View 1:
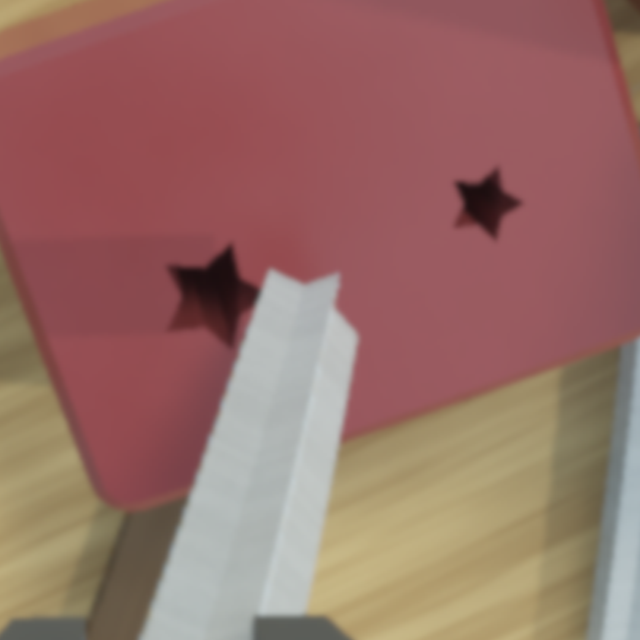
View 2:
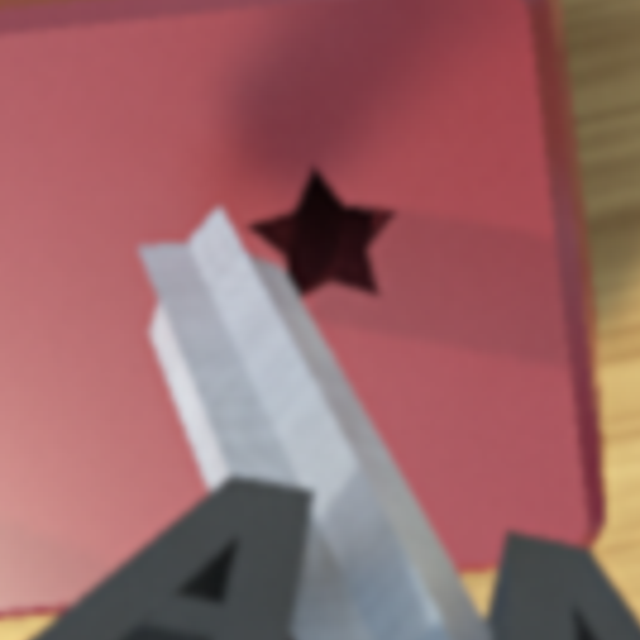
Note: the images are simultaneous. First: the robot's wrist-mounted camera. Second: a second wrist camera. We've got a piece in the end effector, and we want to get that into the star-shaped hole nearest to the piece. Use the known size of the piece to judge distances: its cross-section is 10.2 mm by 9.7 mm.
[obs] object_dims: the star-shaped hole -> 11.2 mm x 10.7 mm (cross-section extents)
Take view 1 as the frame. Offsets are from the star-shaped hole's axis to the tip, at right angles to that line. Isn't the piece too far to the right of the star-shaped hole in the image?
Yes
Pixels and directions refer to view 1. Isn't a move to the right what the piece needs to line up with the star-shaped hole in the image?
No
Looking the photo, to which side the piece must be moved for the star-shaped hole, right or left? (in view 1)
Left
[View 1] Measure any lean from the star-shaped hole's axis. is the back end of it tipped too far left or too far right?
left
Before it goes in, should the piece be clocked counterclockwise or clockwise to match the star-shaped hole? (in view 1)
counterclockwise
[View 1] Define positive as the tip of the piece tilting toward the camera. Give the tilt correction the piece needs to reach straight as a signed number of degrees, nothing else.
-3
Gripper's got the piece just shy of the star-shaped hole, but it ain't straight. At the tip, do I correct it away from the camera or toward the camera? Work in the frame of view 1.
Away
